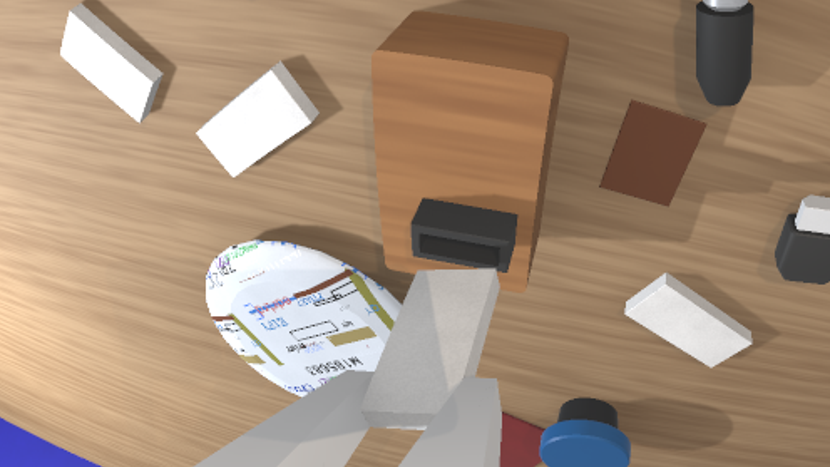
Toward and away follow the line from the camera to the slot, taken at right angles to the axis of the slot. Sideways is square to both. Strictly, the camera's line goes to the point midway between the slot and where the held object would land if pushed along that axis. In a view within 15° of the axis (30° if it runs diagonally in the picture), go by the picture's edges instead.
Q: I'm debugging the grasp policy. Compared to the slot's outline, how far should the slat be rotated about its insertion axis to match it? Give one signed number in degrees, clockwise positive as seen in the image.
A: 14°

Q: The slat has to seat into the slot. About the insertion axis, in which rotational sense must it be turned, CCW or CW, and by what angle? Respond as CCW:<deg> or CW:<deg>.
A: CW:14

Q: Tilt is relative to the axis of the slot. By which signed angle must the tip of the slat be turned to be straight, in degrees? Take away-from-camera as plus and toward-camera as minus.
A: -5°

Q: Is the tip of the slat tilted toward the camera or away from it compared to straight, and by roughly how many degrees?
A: Away from the camera, 5°

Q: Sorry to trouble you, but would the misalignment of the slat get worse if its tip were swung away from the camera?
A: Yes

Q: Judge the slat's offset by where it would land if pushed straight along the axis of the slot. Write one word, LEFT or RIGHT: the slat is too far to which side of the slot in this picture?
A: RIGHT

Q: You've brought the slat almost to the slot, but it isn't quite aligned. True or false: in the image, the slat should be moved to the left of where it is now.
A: True

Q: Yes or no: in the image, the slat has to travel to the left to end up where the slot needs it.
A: Yes
